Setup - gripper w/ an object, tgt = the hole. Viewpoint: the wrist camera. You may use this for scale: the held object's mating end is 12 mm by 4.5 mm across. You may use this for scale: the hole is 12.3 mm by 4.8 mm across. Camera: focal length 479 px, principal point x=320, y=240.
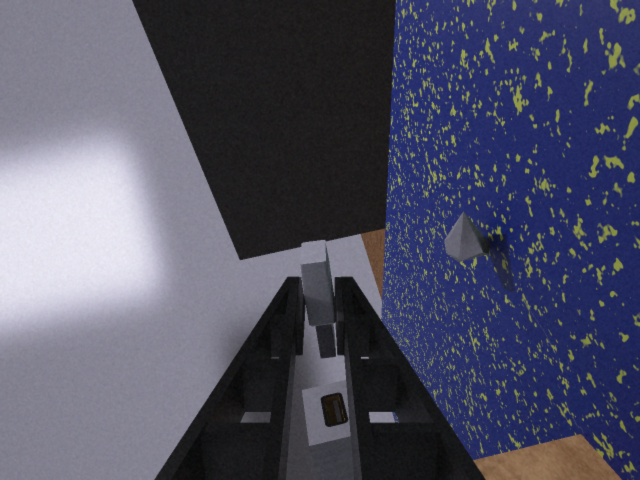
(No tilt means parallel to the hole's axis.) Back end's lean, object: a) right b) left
a

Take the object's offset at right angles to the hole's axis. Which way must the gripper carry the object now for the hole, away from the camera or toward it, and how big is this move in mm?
Toward the camera, 2.1 mm.

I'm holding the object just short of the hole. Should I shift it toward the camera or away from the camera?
I should shift it toward the camera.

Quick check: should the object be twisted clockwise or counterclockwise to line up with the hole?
counterclockwise

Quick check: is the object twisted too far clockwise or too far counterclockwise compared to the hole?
clockwise

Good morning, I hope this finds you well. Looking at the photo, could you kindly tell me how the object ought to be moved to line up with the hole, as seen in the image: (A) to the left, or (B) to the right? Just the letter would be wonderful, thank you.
A
